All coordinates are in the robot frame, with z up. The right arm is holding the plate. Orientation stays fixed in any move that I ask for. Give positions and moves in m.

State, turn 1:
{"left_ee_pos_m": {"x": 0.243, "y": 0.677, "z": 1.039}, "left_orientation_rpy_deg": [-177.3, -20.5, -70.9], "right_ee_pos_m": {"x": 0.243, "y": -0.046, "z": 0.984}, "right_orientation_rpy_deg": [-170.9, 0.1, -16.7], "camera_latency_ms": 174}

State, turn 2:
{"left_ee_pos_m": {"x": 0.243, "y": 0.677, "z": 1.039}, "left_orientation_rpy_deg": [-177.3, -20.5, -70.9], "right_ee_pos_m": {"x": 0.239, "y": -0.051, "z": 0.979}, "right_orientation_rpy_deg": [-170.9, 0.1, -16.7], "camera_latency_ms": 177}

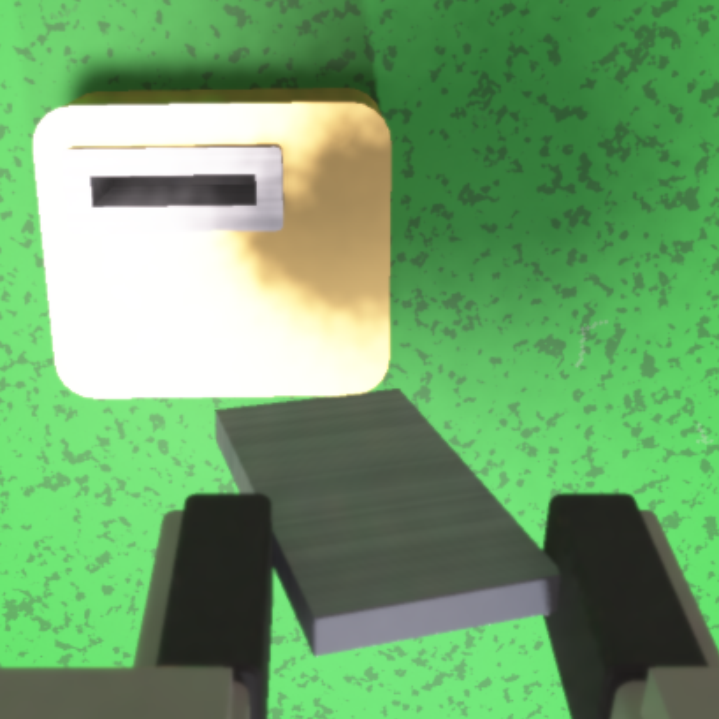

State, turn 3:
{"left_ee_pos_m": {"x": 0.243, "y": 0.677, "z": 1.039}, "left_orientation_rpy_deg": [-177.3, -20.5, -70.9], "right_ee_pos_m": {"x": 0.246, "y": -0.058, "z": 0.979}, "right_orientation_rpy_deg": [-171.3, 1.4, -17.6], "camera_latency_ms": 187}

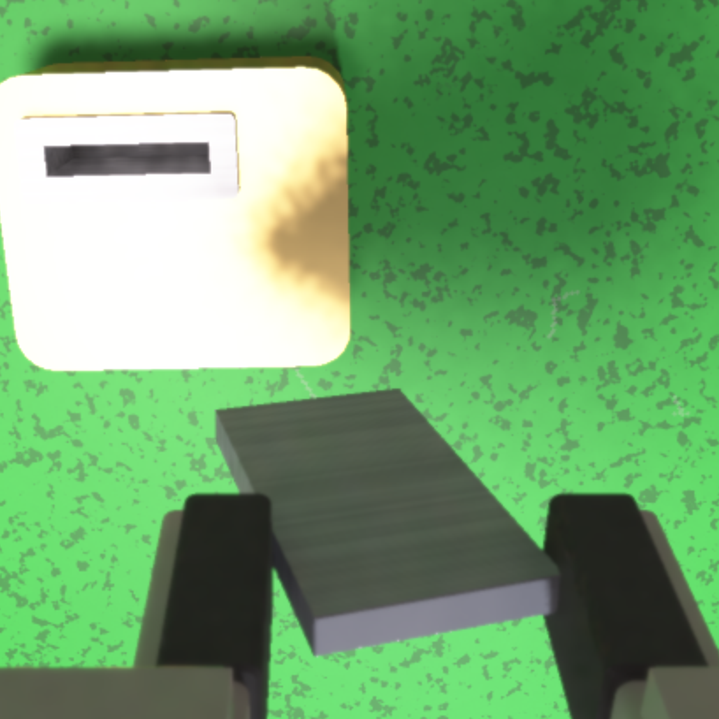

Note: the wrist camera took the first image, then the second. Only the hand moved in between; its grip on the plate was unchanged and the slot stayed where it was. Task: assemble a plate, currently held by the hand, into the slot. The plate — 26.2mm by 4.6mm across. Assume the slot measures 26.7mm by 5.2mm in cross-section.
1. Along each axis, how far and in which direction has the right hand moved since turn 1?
{"x": 0.003, "y": -0.012, "z": -0.005}
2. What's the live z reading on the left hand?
1.039
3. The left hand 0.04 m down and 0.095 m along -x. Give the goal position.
{"x": 0.148, "y": 0.677, "z": 0.999}
